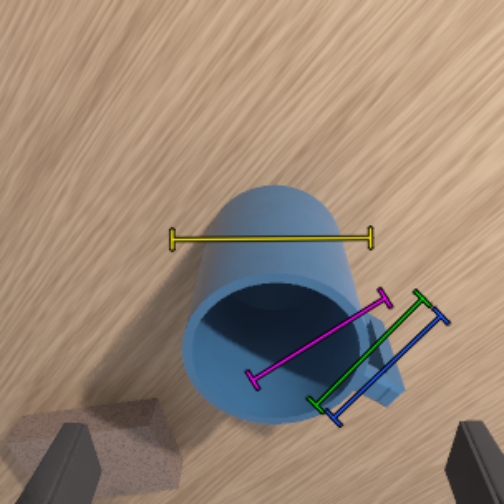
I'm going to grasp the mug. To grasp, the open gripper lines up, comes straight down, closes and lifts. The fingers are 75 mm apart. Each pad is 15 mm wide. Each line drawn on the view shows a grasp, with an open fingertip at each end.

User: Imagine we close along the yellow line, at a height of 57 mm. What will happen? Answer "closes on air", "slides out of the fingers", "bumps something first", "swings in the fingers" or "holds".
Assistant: slides out of the fingers
